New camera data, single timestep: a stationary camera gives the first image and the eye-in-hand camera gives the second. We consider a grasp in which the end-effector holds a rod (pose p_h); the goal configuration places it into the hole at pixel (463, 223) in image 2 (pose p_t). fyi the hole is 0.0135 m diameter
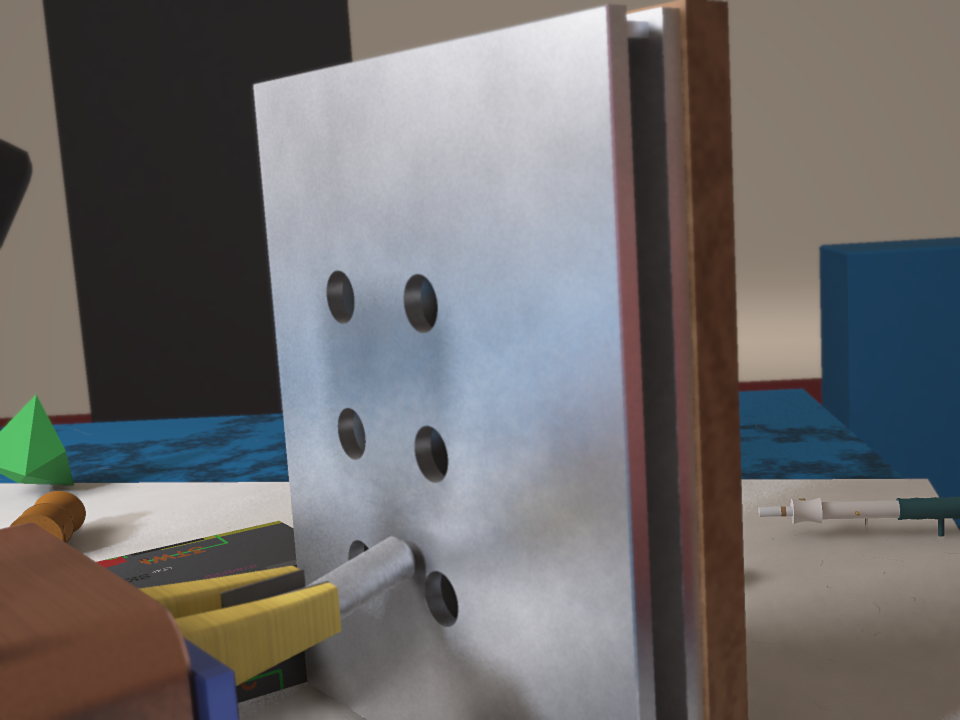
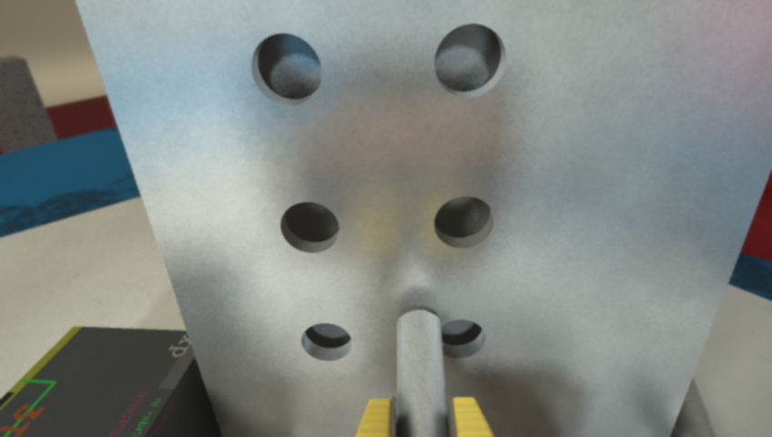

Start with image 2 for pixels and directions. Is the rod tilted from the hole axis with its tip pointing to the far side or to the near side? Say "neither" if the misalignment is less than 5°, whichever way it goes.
near side
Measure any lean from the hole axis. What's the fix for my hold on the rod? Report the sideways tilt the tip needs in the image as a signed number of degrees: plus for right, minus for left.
-3°
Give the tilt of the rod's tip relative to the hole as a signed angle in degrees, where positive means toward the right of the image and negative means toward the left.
+3°
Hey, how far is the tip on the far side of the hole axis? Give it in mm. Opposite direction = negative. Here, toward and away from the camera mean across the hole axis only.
24.3
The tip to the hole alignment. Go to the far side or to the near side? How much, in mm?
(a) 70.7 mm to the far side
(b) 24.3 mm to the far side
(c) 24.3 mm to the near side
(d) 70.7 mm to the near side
c
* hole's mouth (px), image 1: (431, 454)
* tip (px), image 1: (404, 554)
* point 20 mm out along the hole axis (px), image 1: (357, 471)
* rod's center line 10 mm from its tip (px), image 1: (371, 574)
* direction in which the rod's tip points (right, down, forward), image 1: [0.75, -0.39, 0.53]
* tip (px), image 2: (418, 319)
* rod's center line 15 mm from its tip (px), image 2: (420, 376)
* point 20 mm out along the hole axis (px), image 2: (477, 275)
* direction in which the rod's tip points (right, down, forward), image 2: [0.02, -0.69, 0.72]
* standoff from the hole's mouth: 2.4 mm
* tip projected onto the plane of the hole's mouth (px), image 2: (418, 313)
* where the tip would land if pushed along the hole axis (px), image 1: (412, 551)
